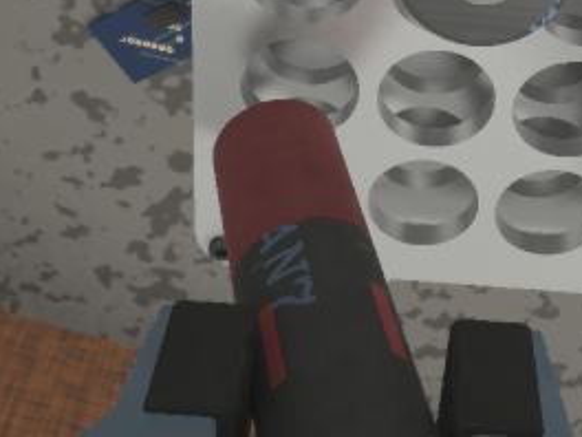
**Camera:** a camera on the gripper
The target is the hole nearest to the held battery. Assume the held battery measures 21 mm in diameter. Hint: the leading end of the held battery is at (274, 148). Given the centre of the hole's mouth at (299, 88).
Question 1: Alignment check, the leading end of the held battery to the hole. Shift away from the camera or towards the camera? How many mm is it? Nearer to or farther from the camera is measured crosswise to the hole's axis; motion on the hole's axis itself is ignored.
Towards, 4 mm
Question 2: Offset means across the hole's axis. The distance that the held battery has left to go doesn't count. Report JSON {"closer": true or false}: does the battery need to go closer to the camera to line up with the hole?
{"closer": true}
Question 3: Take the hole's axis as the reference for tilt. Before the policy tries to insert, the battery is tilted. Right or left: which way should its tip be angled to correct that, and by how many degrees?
Right, 17 degrees
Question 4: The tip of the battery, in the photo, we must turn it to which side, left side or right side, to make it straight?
right
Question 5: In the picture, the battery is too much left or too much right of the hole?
Too much left
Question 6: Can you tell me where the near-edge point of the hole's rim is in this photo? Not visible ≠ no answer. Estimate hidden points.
(309, 40)
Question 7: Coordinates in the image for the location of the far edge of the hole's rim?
(290, 135)
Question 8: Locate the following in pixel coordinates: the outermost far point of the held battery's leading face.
(266, 197)
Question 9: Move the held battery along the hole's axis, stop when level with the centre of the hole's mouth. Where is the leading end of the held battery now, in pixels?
(284, 104)
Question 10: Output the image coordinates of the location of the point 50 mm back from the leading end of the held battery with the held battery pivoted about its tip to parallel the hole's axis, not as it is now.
(217, 420)
